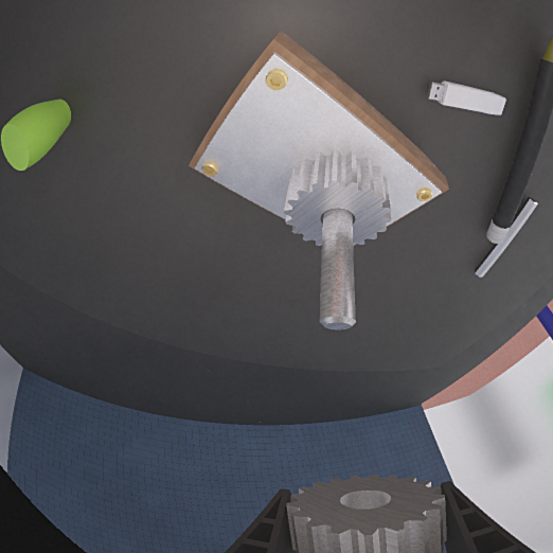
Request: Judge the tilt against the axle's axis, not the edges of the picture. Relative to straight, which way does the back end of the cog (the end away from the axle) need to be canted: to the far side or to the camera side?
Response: Camera side

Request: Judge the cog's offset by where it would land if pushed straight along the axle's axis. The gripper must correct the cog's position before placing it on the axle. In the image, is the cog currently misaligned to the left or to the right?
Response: To the right

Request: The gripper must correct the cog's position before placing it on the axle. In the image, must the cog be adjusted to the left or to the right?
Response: To the left

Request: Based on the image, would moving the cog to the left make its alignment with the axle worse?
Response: No
